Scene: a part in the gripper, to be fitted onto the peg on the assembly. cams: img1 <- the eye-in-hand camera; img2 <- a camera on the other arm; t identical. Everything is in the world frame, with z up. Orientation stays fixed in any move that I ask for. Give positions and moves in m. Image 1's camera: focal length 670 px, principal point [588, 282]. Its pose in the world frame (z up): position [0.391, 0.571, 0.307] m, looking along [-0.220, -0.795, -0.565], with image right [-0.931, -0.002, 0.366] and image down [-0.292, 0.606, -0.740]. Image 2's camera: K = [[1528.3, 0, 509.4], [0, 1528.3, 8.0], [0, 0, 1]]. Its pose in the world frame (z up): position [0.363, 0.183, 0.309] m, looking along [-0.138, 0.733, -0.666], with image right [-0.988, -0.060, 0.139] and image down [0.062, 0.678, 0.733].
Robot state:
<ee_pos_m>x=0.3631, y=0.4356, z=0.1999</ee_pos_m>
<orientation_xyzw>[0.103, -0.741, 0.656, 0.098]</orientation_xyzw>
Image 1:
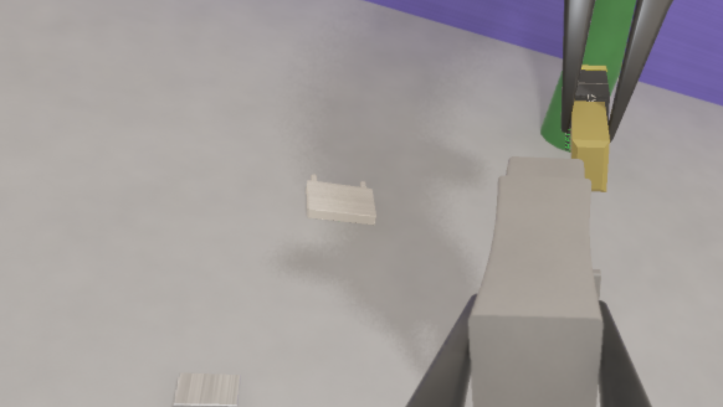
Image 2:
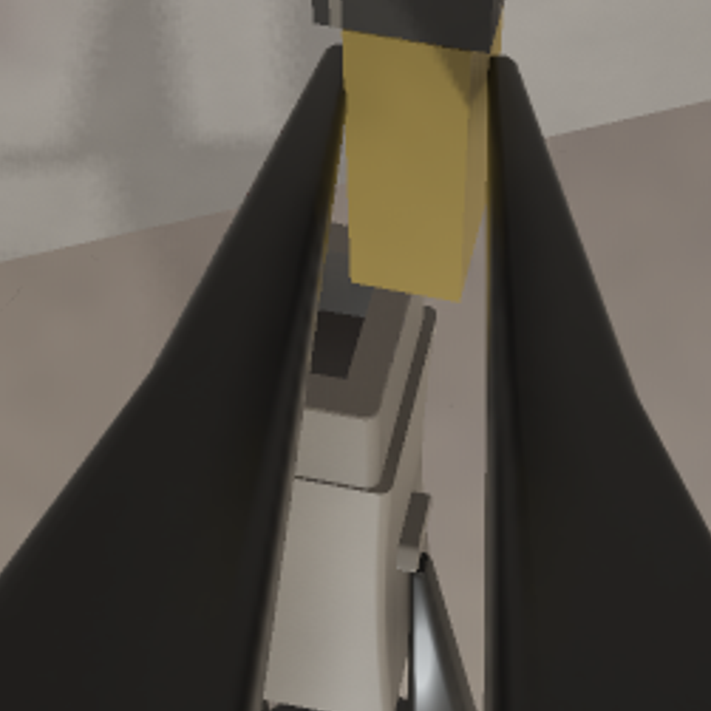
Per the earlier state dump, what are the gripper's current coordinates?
x=0.3631, y=0.4356, z=0.1999
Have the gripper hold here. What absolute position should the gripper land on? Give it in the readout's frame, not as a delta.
x=0.3631, y=0.4356, z=0.1999
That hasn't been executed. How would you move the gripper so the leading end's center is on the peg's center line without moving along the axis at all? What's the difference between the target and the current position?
x=-0.0142, y=-0.0005, z=0.0072
